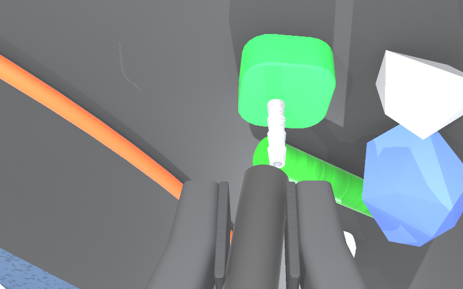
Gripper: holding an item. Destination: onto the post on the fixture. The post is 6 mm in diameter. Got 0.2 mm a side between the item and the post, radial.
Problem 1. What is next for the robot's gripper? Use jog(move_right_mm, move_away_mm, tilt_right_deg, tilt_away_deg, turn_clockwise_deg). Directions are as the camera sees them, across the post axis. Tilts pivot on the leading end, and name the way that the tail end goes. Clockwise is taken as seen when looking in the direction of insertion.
jog(3.2, 29.1, 6, 10, 0)
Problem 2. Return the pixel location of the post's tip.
(277, 164)
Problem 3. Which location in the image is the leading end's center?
(265, 179)
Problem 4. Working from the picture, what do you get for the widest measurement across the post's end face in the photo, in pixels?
15
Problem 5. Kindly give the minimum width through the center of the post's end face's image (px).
8
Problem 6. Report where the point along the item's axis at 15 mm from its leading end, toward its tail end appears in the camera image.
(258, 230)
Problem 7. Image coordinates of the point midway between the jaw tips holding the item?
(257, 200)
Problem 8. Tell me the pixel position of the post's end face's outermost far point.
(277, 168)
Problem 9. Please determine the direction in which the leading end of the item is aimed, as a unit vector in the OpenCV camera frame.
[0.10, -0.73, 0.68]
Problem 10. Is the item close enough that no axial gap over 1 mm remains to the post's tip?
No
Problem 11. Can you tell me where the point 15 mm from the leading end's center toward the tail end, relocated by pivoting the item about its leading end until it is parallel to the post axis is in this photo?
(266, 236)
